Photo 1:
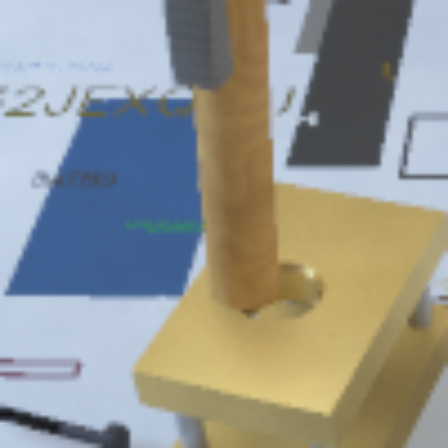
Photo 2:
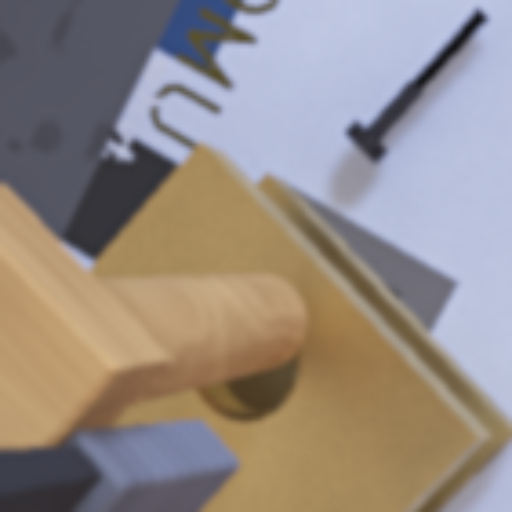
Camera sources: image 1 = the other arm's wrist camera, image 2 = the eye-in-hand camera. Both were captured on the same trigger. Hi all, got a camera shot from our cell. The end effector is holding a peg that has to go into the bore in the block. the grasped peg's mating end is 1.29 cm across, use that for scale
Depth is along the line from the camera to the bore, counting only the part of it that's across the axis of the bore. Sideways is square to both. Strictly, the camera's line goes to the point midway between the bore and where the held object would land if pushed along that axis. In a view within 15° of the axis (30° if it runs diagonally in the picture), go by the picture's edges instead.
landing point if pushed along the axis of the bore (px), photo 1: [245, 292]
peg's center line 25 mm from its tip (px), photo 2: [189, 332]
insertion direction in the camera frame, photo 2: [0.28, -0.01, 0.96]
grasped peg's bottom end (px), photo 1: [244, 288]
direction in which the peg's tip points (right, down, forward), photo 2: [0.23, -0.12, 0.97]

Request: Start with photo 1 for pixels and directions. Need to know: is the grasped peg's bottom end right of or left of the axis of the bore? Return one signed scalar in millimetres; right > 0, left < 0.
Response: -6.0
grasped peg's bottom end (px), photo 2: [261, 321]
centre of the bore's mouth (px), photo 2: [244, 362]
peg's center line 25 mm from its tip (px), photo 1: [236, 164]

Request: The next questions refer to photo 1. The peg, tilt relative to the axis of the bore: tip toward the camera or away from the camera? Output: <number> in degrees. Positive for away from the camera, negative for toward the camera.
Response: -5

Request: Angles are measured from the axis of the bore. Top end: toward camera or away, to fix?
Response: toward
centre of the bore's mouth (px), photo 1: [279, 291]
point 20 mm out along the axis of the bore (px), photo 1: [263, 200]
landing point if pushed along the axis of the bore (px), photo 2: [264, 321]
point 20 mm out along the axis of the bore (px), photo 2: [178, 357]

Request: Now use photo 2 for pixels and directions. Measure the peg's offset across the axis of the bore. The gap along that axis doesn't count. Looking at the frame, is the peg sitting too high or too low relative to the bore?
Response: Too high
